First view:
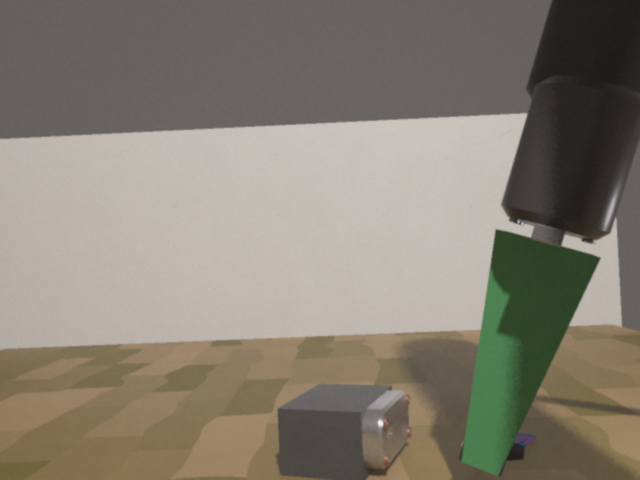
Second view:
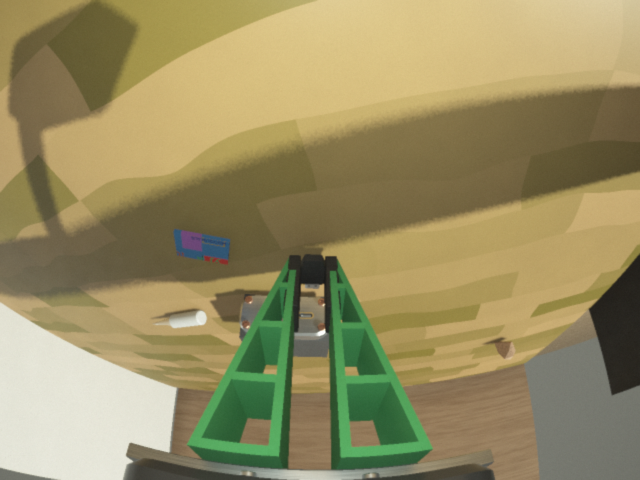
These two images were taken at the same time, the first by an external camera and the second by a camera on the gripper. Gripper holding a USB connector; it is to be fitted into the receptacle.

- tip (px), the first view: (461, 445)
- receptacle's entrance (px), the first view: (389, 434)
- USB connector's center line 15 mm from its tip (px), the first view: (494, 449)
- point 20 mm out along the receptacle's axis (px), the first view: (430, 436)
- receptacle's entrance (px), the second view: (305, 315)
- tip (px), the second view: (312, 287)
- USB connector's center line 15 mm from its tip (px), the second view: (312, 272)
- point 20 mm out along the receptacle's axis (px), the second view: (305, 302)
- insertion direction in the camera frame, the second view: [-0.03, 0.60, 0.80]
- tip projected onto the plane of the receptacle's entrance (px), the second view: (311, 312)
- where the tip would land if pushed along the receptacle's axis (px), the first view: (388, 441)

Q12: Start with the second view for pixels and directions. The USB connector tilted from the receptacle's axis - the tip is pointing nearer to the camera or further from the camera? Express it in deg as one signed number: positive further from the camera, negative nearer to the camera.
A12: -2.7

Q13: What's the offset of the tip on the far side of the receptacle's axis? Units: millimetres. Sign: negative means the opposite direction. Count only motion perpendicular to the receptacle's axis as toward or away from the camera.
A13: +2

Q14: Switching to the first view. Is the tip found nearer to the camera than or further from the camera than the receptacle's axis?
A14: nearer

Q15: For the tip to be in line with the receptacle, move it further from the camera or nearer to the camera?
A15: further

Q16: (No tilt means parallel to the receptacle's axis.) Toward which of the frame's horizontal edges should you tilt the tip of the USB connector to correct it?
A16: Toward the bottom edge

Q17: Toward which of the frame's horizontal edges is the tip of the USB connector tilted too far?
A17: Toward the top edge
